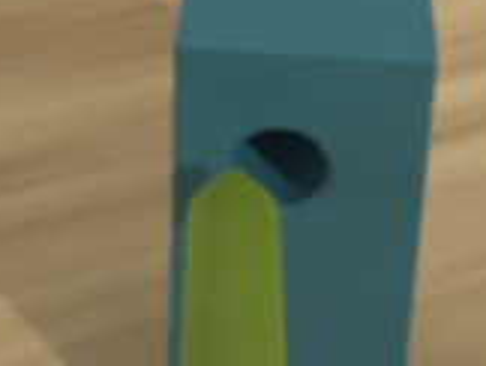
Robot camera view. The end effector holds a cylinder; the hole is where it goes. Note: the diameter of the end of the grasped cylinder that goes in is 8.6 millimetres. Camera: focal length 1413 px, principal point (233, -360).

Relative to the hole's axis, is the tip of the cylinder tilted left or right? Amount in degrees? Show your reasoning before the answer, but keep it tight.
Tip at (233, 177)
20 mm back along its center line: (233, 343)
If it were straight, that would be at (219, 347)
The difference has a component of 13.5 px right
At about 11.87 px/mm, that's 13.5 / 11.87 = 1.1 mm
Its back end leans asin(1.1 / 20) = 3° that way, so its tip points left
Final answer: 3 degrees left
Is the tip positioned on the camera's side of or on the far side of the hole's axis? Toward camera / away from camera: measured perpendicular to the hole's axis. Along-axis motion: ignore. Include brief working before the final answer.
Tip at (233, 177), hole at (279, 172)
Gap along the axis ≈ 3.6 mm
Pushed straight in, it lands at (235, 152)
Its miss has a component of 16.9 px towards the camera
Scale that way ≈ 7.98 px/mm
Offset = 16.9 / 7.98 = 2.1 mm
Final answer: camera's side
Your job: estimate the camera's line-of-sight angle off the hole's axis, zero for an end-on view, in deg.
42
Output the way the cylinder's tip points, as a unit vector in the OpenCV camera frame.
[0.00, -0.34, 0.94]
